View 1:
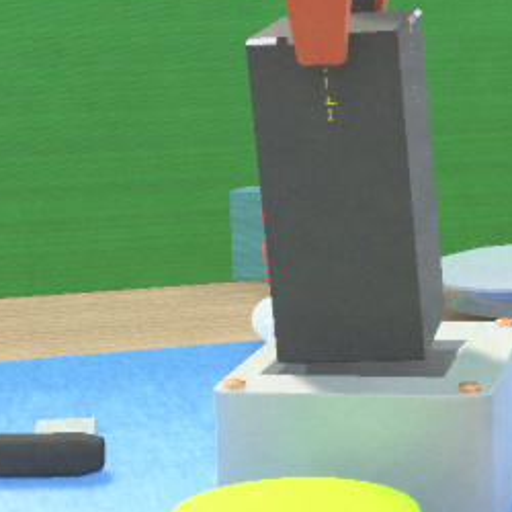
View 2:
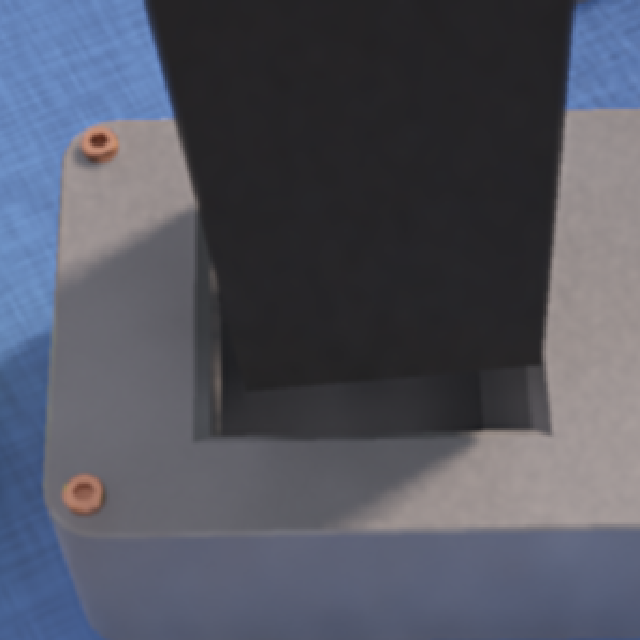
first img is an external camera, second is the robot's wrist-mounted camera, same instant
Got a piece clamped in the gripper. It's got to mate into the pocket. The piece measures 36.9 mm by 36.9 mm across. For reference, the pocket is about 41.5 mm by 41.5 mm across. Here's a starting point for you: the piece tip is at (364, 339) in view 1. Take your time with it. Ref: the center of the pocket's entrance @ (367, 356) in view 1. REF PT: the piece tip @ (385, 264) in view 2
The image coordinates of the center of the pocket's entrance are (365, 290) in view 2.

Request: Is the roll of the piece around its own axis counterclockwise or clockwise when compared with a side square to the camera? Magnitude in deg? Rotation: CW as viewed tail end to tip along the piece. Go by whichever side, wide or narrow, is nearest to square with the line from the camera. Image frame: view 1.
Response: 12 degrees clockwise
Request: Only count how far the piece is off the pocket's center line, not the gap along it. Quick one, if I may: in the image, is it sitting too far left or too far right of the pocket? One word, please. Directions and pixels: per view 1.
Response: left
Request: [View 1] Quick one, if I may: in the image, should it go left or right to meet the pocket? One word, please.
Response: right
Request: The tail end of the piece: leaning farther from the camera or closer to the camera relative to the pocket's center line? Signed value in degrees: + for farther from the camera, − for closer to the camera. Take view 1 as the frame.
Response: -7
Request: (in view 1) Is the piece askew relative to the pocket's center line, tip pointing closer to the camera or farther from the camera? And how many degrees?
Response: 7 degrees farther
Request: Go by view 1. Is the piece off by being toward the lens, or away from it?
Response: Away from the lens, 2.6 mm.
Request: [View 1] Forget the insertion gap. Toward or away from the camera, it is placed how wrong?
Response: Too far away from the camera
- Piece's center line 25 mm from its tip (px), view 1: (355, 243)
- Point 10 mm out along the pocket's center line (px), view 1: (366, 317)
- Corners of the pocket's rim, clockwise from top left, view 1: (268, 373), (305, 339), (459, 341), (436, 375)
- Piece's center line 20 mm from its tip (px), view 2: (376, 151)
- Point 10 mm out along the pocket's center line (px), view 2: (370, 241)
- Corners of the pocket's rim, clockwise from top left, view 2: (210, 170), (509, 164), (535, 422), (209, 428)
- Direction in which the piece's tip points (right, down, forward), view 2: [0.15, 0.40, 0.91]
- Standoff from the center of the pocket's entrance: 4.0 mm
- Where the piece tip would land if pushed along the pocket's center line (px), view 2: (383, 283)
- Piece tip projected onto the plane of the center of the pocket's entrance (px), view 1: (364, 354)
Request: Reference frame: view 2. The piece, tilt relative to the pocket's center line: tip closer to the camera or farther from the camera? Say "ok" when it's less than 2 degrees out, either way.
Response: ok
